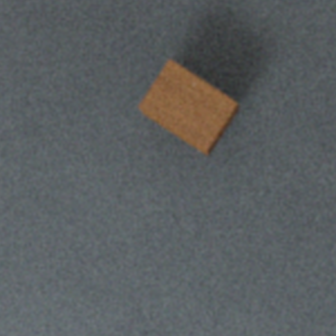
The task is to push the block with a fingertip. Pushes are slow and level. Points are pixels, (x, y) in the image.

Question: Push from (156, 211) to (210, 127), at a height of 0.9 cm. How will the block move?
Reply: It slides, and turns counterclockwise by about 45° (seen from above).

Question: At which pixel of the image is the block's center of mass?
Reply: (189, 108)

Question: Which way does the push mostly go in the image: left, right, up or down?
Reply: up
